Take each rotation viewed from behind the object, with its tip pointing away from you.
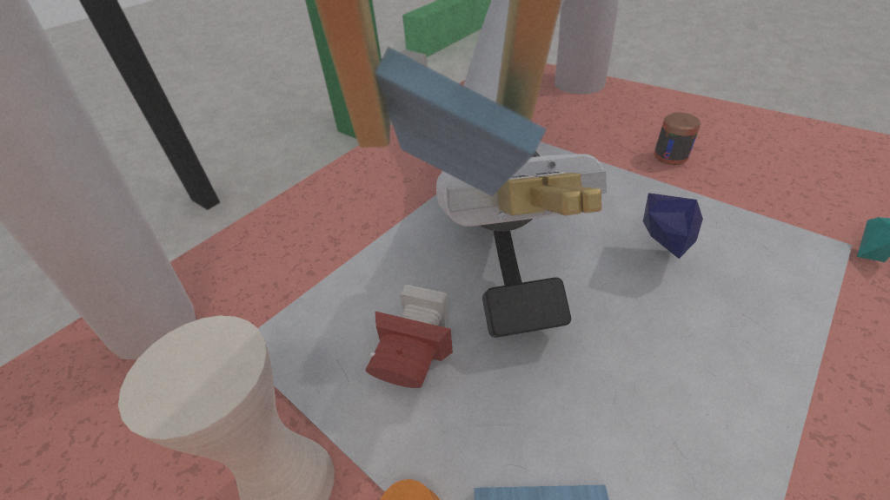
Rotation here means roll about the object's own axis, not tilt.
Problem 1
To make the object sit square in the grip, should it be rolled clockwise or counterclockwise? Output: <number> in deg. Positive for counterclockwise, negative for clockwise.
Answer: 28
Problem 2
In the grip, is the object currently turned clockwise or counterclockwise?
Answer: Clockwise
